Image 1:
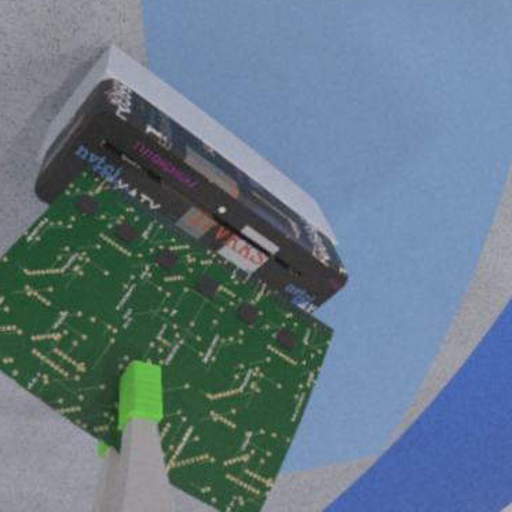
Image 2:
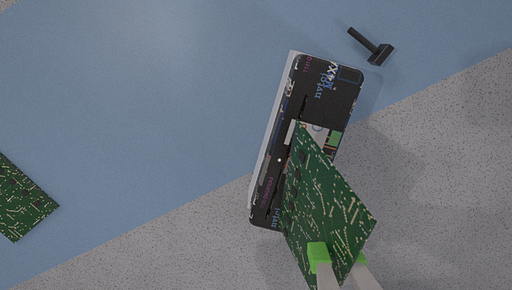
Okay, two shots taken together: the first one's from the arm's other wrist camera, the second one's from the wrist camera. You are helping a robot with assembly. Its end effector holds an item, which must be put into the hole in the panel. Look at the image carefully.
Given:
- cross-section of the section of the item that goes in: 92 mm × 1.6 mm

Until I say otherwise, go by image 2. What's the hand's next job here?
Swing the item's tail end 15° to the left and 29° toward the viewer, pivoting on its leading end. Roll it 17° clockwise, as seen from its tail end. Move the item 1.8 mm to the right and 3.5 mm toward the viewer. Then slide it straight in.
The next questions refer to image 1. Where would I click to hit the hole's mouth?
(213, 217)
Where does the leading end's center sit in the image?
(212, 250)
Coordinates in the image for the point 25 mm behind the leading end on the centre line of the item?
(175, 313)
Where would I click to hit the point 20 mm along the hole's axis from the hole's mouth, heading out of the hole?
(222, 255)
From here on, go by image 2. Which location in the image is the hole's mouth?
(285, 161)
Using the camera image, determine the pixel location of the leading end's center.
(286, 179)
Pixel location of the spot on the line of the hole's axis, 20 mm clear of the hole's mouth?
(287, 173)
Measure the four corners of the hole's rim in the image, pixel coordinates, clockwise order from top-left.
(304, 96), (307, 97), (268, 218), (264, 217)
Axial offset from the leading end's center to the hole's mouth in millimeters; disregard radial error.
20.7 mm
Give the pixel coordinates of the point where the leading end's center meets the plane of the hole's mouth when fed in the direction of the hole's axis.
(283, 166)
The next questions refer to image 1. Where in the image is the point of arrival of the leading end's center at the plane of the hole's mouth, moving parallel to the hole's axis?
(205, 211)
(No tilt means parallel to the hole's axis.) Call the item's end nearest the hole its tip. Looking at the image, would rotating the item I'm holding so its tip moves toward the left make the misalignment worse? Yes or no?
No
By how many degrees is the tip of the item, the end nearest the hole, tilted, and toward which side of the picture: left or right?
32° to the right
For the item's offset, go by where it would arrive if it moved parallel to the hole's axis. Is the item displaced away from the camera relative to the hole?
No
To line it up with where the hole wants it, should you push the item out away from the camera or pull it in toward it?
Push out
